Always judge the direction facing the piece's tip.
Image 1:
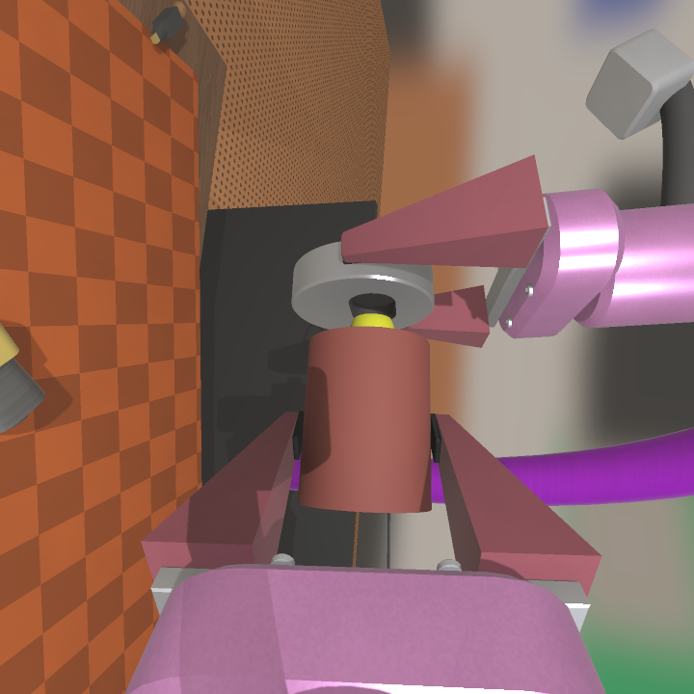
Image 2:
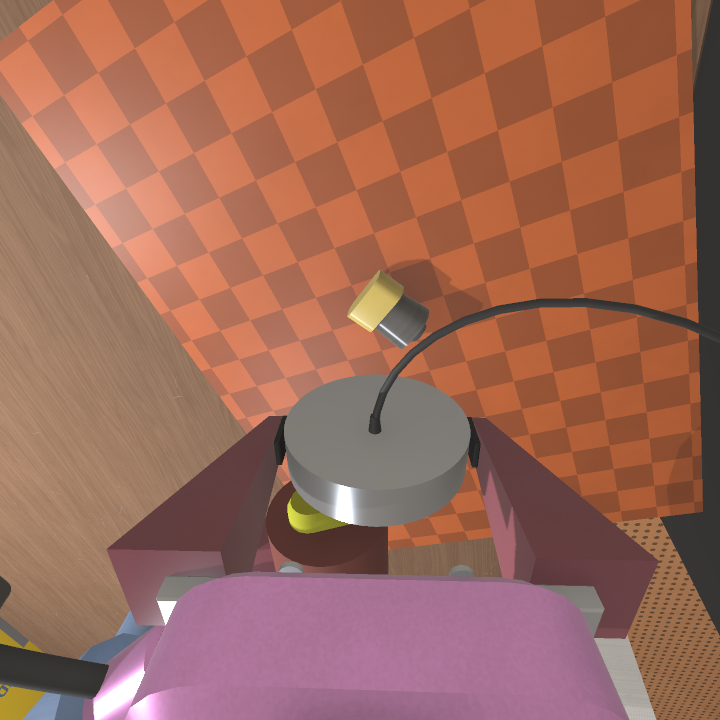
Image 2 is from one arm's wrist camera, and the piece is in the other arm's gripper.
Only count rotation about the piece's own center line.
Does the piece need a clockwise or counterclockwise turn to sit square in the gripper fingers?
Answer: clockwise
